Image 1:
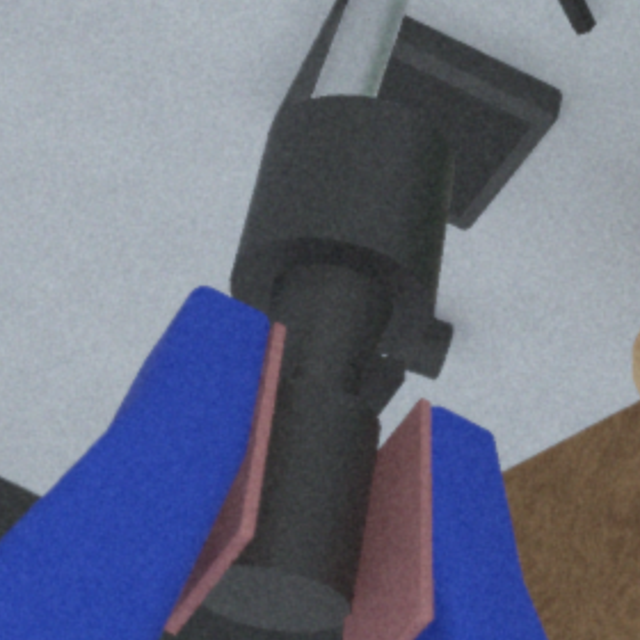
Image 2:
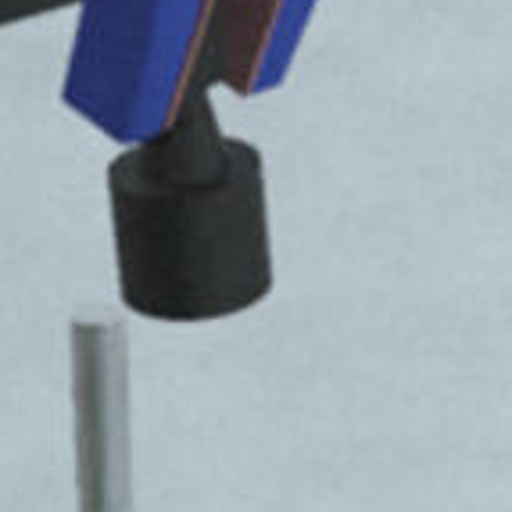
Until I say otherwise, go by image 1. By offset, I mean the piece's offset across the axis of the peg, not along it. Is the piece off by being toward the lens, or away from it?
Toward the lens, 16 mm.
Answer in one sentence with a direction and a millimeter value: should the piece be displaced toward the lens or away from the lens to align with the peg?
It should be displaced 16 mm away from the lens.
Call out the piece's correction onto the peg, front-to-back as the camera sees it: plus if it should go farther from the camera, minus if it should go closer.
+16 mm
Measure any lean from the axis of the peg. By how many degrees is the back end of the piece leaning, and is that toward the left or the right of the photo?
5°, toward the right.
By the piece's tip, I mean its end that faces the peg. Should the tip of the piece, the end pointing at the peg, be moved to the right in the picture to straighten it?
Yes
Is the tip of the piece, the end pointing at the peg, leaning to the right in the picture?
No
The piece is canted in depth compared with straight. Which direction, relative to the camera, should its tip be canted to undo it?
Away from the camera
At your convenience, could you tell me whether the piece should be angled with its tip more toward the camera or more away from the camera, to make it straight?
Away
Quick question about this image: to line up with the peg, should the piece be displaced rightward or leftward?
It should be displaced leftward.
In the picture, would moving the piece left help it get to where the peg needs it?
Yes
